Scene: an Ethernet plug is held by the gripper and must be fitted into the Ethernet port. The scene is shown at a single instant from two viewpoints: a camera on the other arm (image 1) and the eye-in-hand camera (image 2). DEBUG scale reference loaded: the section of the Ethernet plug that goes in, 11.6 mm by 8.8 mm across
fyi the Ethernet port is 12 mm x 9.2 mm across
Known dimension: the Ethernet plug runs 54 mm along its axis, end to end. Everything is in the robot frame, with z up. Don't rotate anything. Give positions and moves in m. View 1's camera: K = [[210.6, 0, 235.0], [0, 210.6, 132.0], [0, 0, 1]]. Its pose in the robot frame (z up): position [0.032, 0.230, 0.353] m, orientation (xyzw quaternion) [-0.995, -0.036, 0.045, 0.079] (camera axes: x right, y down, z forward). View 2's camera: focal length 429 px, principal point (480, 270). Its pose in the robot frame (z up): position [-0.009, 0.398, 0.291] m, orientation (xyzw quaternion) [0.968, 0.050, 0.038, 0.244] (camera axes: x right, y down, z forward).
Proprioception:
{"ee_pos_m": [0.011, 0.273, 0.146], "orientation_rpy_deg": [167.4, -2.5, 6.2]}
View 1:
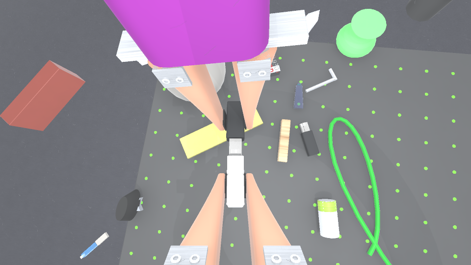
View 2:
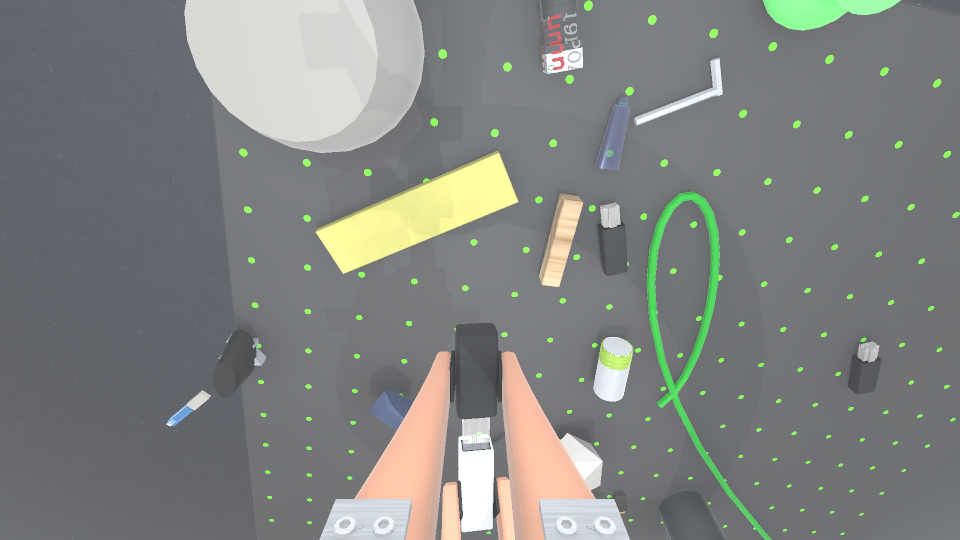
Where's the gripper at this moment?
[0.011, 0.273, 0.146]
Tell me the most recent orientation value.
[167.4, -2.5, 6.2]
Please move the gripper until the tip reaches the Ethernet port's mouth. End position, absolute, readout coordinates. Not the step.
[0.011, 0.270, 0.147]
